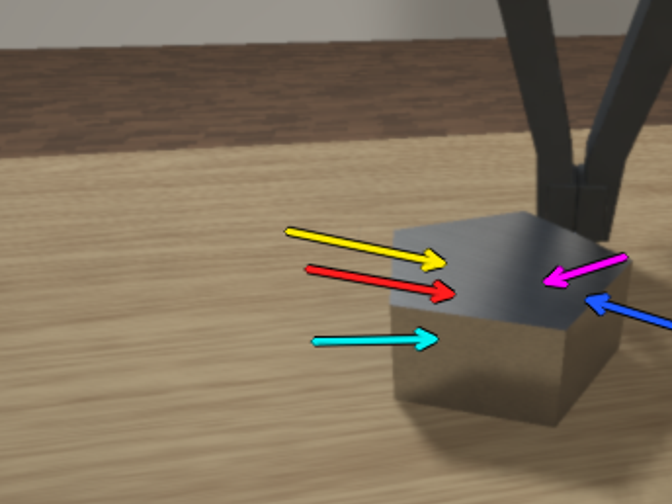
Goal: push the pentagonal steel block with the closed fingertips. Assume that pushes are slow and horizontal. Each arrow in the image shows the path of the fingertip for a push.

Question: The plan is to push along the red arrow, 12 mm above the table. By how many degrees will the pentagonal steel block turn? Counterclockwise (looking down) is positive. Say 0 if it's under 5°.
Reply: -12
